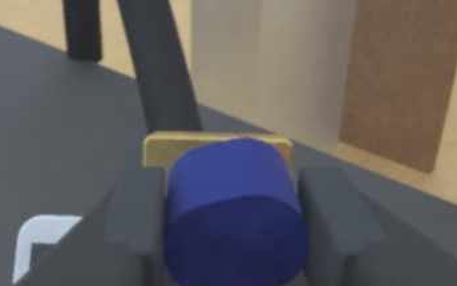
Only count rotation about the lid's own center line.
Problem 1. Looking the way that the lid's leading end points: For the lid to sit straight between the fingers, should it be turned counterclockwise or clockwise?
Clockwise
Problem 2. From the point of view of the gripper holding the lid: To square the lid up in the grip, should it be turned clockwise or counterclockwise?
Clockwise
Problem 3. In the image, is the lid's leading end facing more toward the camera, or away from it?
Away
